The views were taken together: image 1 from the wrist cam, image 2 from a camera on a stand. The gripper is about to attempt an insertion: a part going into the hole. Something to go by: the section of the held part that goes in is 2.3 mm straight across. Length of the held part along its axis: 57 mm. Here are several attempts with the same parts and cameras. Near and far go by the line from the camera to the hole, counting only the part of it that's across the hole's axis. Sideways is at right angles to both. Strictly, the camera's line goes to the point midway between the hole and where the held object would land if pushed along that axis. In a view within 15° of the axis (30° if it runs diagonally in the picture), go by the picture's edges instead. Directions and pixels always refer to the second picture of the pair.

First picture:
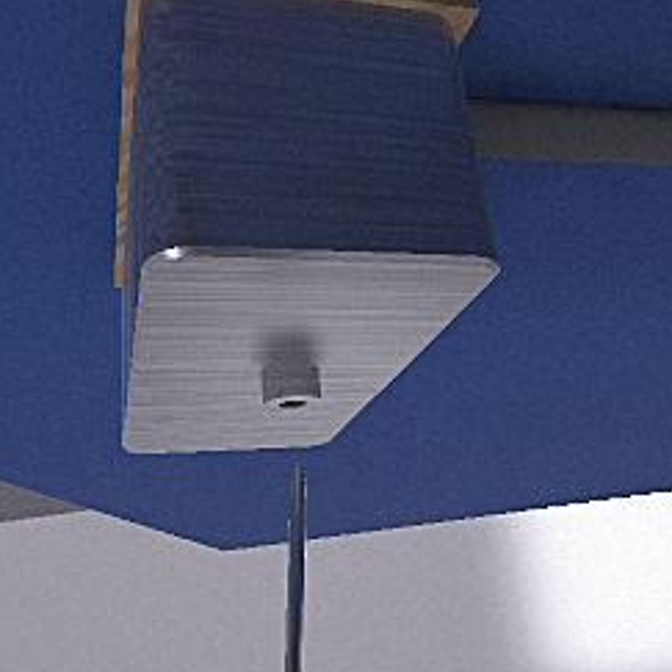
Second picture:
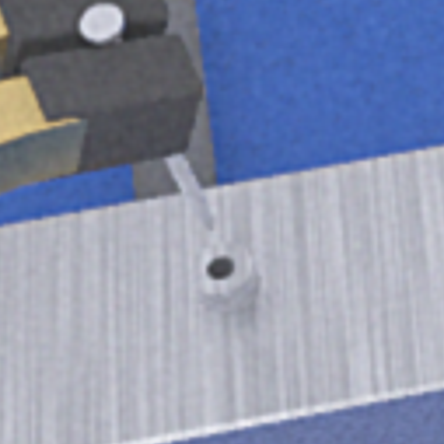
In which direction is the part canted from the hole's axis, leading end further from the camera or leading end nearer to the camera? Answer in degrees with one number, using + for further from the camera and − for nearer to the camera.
+6

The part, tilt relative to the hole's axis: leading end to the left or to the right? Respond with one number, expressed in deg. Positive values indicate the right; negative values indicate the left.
+2

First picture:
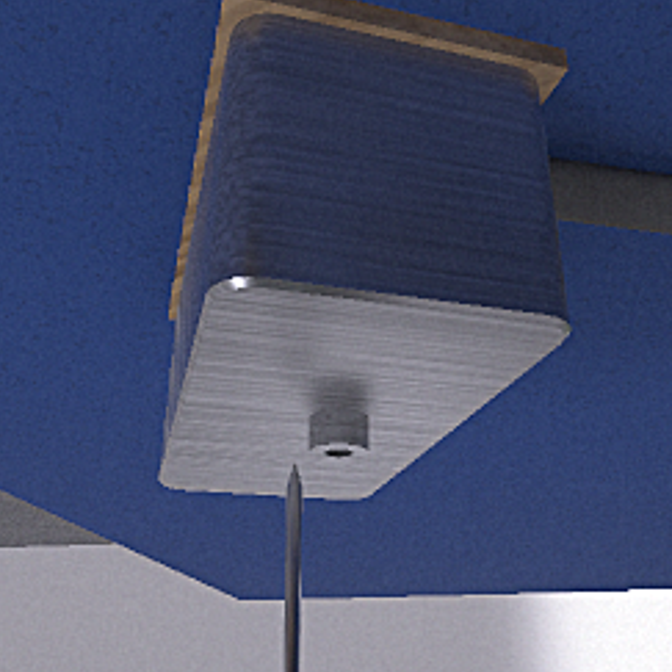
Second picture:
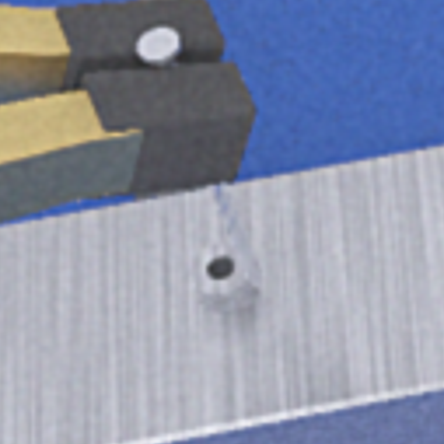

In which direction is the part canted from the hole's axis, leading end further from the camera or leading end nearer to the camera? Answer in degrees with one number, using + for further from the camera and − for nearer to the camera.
-1

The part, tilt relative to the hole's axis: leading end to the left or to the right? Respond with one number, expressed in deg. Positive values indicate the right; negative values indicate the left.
0
